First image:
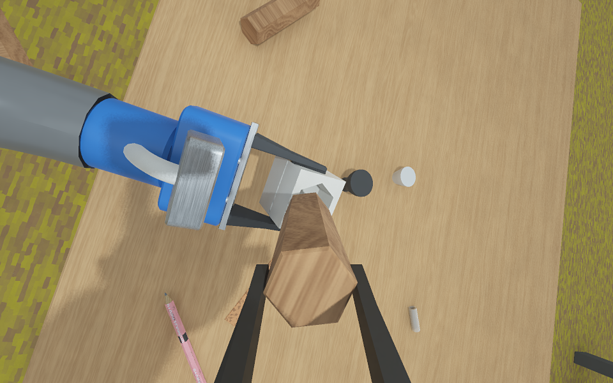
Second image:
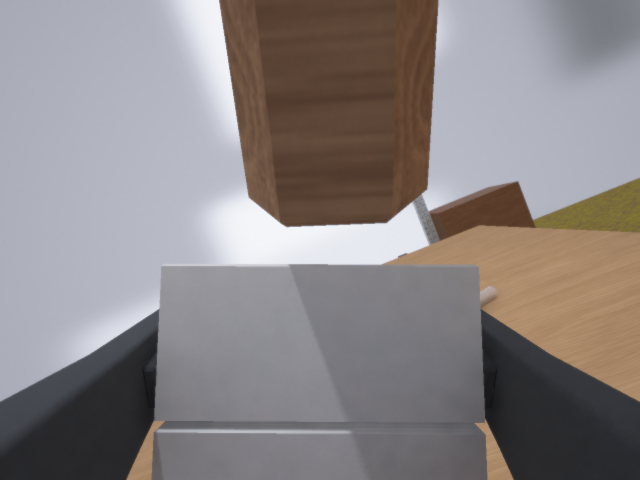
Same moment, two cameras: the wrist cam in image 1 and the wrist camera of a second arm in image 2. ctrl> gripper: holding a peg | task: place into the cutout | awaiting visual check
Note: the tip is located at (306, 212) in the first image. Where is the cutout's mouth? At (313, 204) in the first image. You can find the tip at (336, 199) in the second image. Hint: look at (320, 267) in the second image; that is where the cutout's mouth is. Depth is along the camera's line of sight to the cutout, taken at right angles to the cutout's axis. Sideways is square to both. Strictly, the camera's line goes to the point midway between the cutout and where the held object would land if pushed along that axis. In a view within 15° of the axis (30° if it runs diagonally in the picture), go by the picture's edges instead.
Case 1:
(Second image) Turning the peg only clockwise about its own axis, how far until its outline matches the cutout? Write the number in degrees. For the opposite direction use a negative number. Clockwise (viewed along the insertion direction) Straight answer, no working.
-3.4
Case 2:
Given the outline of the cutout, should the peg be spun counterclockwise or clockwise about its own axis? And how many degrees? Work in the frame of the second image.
Counterclockwise, 3.4 degrees
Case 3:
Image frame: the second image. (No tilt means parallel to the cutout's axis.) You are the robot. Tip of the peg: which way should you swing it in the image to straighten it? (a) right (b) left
b
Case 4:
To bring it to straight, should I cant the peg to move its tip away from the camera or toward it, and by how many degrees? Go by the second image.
Tip toward the camera, 29.5°
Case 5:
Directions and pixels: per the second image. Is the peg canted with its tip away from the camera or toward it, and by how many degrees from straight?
Tip away from the camera, 29.5°
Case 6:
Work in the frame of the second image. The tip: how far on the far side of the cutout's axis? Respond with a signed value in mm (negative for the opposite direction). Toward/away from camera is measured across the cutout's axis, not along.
-13
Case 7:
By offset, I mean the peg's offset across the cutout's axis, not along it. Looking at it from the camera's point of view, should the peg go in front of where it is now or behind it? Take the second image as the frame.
behind
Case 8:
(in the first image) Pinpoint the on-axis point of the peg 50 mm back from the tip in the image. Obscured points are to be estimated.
(307, 231)
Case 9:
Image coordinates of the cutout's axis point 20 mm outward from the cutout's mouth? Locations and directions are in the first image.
(325, 214)
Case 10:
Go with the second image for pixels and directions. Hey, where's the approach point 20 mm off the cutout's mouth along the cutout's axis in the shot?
(320, 185)
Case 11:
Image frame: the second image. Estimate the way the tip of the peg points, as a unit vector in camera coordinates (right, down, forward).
[0.06, 0.91, 0.40]
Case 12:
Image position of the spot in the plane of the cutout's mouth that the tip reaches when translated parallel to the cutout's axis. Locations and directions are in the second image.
(336, 265)
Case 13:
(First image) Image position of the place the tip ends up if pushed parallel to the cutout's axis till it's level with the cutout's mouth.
(299, 205)
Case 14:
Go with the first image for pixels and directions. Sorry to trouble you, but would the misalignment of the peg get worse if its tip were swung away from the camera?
Yes
